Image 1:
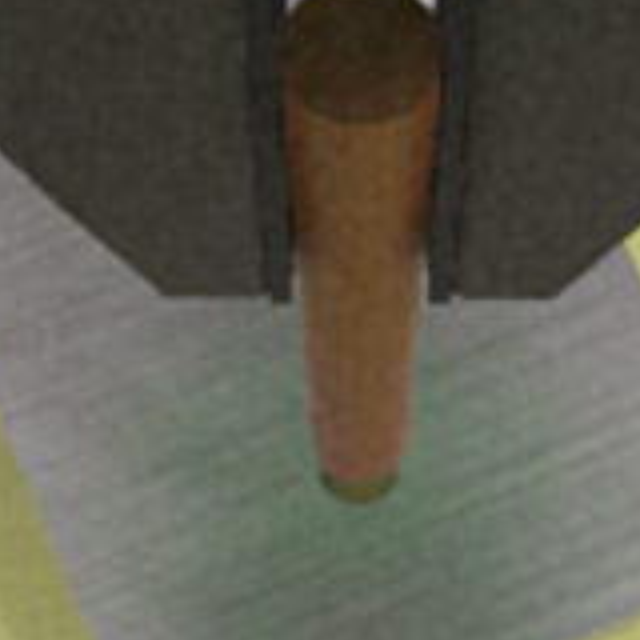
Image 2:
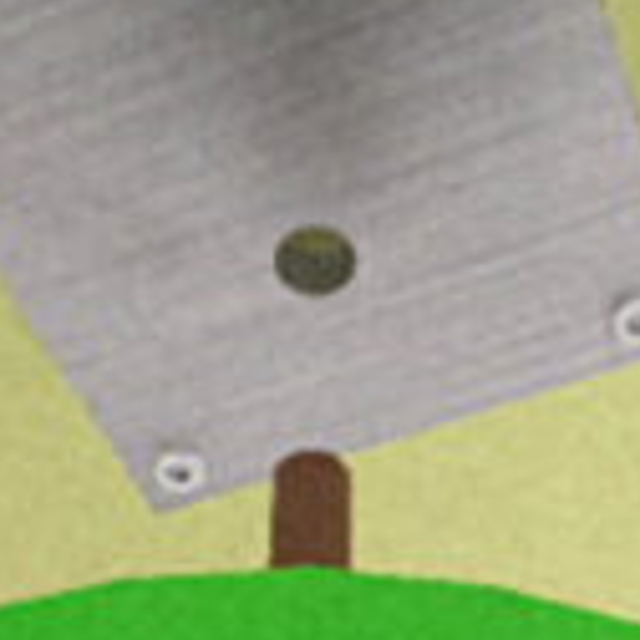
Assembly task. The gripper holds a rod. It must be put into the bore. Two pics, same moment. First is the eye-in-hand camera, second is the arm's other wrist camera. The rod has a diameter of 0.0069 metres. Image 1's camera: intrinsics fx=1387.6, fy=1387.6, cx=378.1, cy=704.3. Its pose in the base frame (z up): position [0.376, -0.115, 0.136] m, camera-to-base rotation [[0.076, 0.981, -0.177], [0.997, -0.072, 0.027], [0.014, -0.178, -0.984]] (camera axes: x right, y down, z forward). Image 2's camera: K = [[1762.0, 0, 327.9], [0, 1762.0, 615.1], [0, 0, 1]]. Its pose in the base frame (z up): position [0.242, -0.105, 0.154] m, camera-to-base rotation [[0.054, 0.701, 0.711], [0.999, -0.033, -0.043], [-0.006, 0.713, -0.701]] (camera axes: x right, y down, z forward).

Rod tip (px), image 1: (359, 436)
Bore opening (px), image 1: (358, 464)
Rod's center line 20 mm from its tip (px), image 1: (360, 307)
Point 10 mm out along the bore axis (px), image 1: (358, 421)
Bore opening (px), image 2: (315, 261)
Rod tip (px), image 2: (312, 480)
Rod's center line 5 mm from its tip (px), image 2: (311, 520)
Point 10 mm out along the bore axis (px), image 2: (314, 327)
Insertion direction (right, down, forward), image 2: [0.01, -0.71, 0.70]
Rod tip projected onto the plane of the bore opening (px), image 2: (315, 318)
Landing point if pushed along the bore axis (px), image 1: (359, 532)
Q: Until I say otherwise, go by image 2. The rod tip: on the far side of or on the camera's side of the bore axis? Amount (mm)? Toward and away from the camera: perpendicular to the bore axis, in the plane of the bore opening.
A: 6.3 mm to the far side
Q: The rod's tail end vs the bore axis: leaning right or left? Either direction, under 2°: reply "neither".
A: neither
